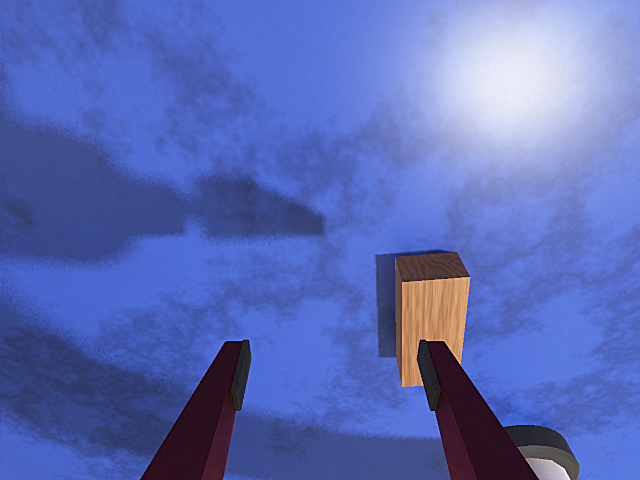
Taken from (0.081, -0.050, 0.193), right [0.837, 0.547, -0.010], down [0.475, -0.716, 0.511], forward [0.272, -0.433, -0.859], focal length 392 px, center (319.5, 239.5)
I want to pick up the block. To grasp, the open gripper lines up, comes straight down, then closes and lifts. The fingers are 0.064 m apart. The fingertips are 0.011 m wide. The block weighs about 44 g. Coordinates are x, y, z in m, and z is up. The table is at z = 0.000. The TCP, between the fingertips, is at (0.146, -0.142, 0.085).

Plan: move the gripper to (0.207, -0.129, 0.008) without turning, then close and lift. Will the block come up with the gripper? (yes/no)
yes

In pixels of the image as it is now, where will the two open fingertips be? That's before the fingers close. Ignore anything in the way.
(375, 278) and (486, 278)

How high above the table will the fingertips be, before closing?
0.008 m
